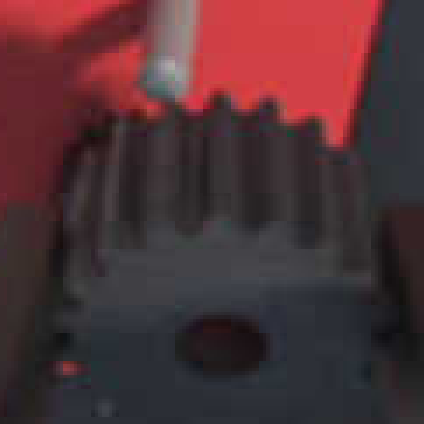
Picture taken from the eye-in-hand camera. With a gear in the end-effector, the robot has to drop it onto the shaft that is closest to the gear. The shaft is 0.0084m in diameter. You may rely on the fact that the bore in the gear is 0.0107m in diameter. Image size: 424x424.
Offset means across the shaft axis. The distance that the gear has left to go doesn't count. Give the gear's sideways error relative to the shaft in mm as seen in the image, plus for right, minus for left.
+11 mm
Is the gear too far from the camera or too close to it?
Too close to the camera, by 4 mm.
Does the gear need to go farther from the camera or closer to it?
Farther from the camera, by 4 mm.
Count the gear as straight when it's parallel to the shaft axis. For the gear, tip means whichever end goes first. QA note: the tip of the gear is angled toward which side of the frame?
Left
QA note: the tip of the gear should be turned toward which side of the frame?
Right
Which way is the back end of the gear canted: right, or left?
It's canted right.
